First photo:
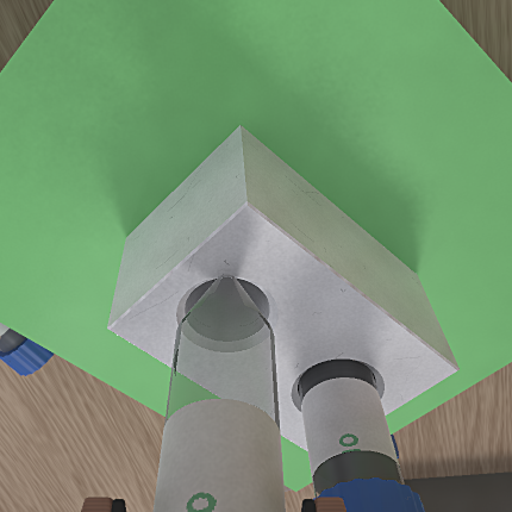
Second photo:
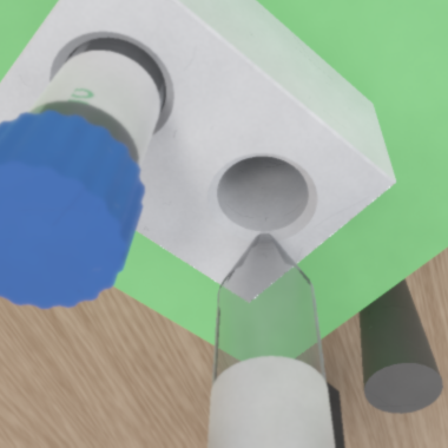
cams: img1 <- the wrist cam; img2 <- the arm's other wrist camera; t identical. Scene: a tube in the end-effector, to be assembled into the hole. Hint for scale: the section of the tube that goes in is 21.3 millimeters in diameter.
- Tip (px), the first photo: (226, 282)
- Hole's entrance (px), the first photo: (227, 316)
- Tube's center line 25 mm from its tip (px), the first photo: (224, 360)
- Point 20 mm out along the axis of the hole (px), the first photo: (229, 376)
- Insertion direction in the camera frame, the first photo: [0.00, -0.54, 0.84]
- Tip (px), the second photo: (264, 241)
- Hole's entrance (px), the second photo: (262, 200)
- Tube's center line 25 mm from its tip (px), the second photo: (266, 318)
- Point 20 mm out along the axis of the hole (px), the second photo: (260, 256)
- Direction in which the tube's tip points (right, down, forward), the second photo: [-0.04, -0.54, 0.84]
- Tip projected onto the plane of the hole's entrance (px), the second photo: (264, 239)
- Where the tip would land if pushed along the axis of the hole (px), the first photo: (226, 280)

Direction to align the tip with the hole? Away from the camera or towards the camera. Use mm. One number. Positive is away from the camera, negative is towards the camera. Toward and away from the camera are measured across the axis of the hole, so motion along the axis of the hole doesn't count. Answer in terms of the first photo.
12

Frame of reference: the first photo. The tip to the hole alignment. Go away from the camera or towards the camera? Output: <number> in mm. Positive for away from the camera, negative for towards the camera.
12

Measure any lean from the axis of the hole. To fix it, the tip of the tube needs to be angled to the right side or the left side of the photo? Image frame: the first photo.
It needs to be angled to the left side.

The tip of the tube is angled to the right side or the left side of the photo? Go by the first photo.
It is angled to the right side.

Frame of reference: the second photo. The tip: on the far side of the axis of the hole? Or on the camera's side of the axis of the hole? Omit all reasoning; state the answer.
Far side

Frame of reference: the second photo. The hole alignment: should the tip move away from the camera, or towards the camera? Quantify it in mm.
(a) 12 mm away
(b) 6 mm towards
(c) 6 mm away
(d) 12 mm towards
d

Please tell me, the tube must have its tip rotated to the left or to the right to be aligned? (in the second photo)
To the right.

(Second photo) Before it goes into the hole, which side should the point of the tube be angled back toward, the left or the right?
It should be angled back toward the right.
